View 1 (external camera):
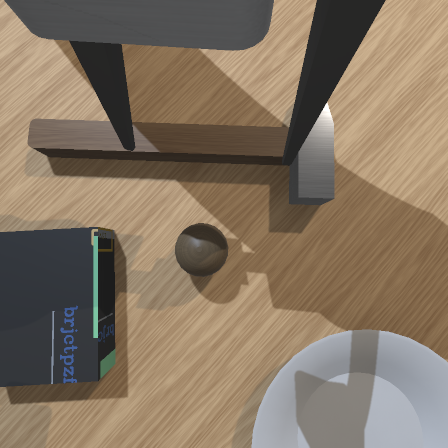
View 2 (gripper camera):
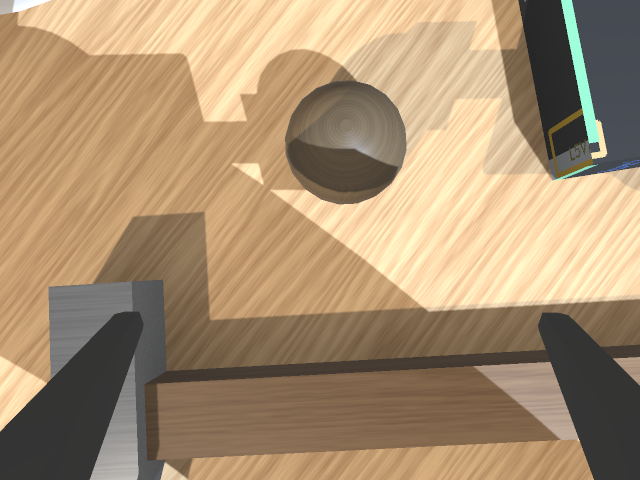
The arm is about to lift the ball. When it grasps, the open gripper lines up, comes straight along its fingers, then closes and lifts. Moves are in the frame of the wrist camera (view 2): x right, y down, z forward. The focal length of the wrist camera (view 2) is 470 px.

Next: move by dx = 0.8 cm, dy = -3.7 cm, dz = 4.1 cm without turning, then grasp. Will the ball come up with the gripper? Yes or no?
No

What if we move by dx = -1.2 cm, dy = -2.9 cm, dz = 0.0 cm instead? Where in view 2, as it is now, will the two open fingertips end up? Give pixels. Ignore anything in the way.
(80, 176) and (477, 173)
